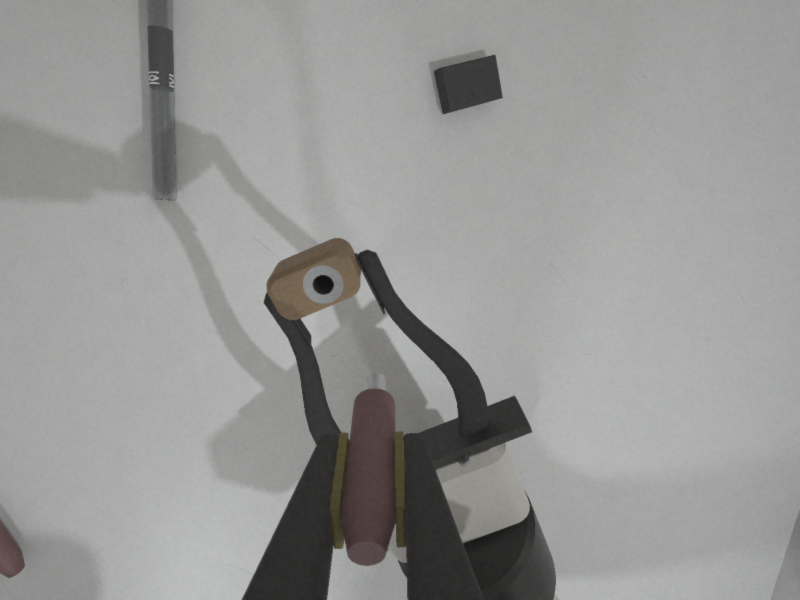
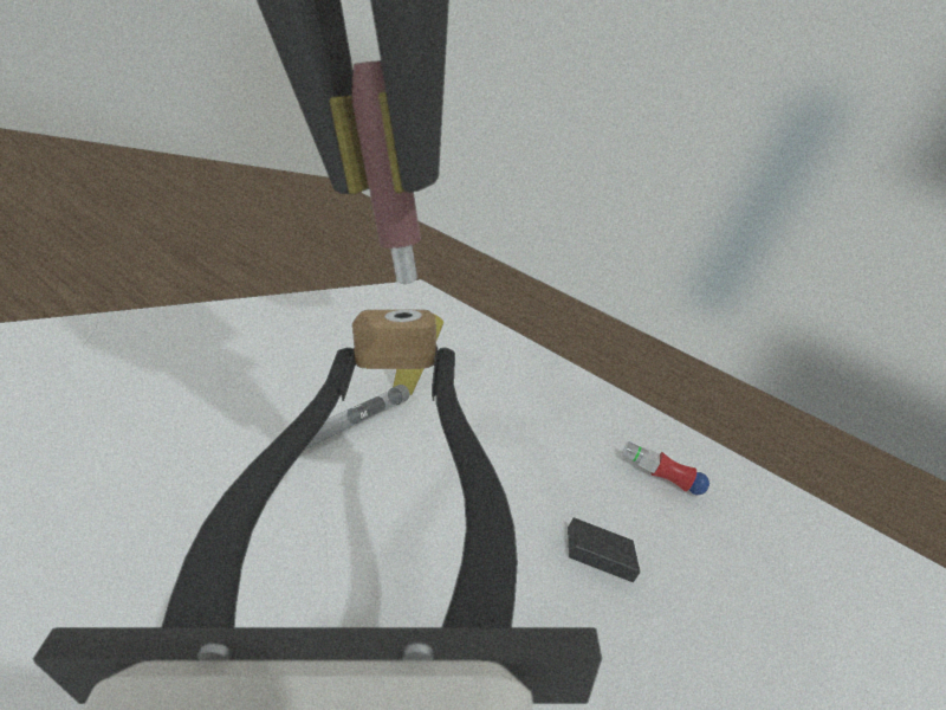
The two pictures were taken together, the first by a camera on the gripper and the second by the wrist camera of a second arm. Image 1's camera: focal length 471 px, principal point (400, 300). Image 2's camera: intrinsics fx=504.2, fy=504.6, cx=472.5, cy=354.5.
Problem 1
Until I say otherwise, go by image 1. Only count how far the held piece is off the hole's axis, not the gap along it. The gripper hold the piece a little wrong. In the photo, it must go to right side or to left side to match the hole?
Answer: Left side
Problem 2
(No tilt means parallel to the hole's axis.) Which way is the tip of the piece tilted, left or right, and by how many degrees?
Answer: Right, 3 degrees
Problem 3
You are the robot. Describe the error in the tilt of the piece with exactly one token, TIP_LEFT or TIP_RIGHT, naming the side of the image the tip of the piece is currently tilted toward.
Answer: TIP_RIGHT
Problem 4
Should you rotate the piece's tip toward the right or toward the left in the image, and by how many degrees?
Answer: Toward the left, 3°
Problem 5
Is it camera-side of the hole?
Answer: No.
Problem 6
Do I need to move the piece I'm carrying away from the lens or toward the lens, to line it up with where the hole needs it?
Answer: I need to move it toward the lens.
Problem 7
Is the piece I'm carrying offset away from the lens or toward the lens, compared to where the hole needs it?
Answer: It's offset away from the lens.
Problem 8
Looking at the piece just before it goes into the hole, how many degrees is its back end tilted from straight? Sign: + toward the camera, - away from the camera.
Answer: -7°
